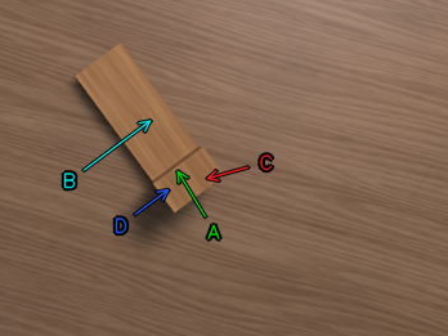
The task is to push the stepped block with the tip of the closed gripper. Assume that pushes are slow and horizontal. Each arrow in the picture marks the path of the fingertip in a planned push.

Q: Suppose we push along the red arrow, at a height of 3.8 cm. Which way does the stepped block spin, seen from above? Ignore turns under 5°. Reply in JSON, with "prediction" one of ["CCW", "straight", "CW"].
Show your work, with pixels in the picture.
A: The push goes from [247, 167] to [207, 178].
In the picture, it goes mostly left.
The center of mass is at [163, 146].
The push's line passes below the center of mass.
Pushing left, below the center of mass, turns it clockwise.
Answer: {"prediction": "CW"}
